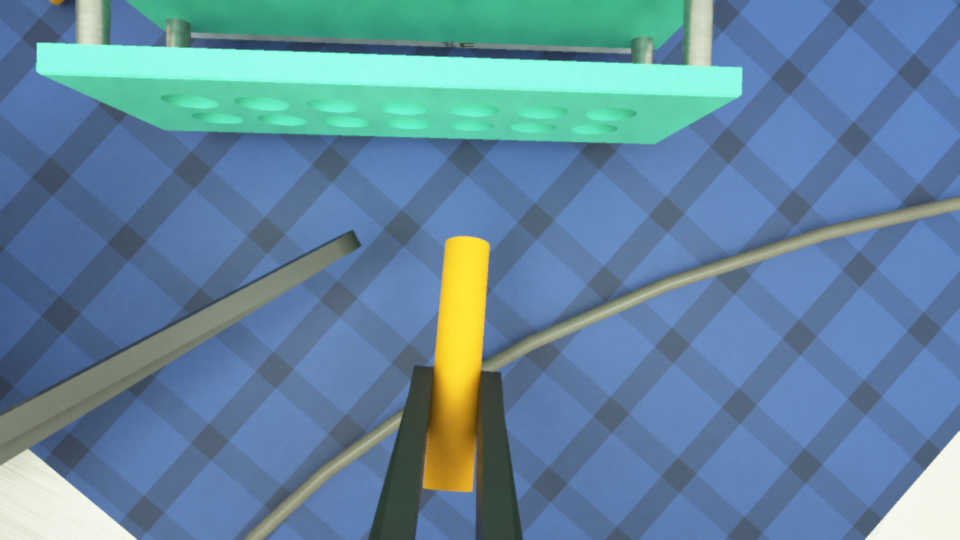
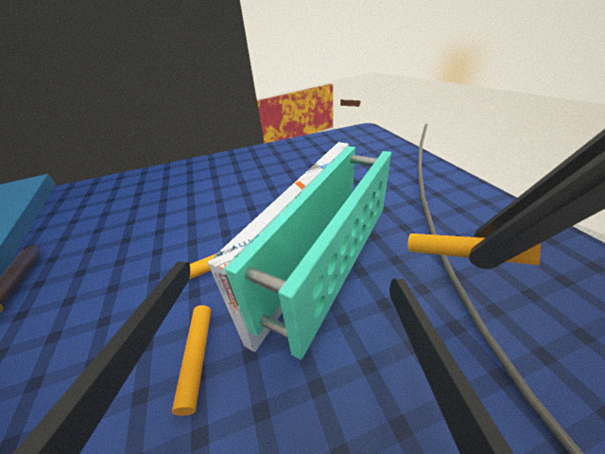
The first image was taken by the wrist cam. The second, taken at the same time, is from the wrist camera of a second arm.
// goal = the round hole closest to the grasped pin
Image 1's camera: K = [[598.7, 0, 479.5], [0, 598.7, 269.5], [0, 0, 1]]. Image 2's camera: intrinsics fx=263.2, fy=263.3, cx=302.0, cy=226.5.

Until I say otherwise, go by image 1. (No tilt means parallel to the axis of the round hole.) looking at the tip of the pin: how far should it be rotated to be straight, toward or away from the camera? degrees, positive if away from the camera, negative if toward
-18.0°

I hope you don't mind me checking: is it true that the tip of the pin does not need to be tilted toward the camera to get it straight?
No

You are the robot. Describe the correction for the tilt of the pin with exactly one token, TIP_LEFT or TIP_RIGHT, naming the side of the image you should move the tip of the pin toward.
TIP_LEFT

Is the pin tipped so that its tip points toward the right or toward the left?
Its tip points toward the right.

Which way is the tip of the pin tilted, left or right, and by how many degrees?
Right, 3.4 degrees

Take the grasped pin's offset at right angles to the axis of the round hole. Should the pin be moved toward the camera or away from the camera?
away from the camera

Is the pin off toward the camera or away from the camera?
toward the camera
